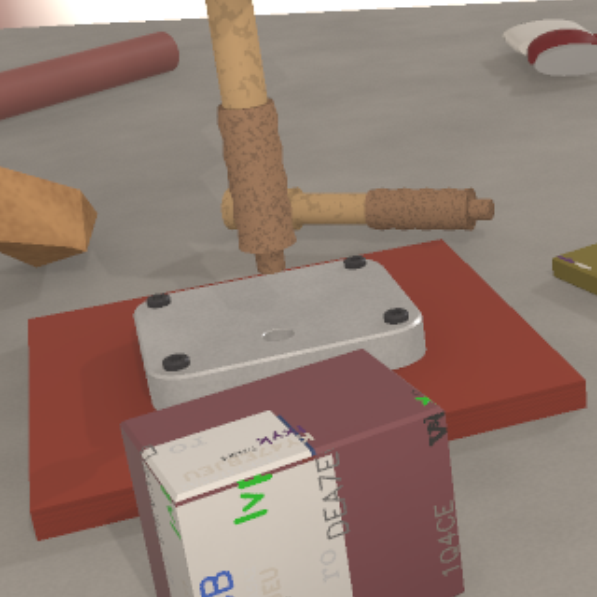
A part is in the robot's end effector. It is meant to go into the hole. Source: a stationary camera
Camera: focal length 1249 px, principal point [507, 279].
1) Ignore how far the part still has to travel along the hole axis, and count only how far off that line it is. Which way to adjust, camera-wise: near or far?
Near.

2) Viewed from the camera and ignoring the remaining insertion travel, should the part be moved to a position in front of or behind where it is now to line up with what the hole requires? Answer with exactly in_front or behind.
in_front

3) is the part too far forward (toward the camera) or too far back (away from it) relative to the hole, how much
too far back, 1.8 mm

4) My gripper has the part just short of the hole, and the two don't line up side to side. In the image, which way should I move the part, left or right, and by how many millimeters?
Left, 0.7 mm

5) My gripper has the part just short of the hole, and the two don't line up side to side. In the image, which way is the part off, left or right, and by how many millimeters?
Right, 0.7 mm

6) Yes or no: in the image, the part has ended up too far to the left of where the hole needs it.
No
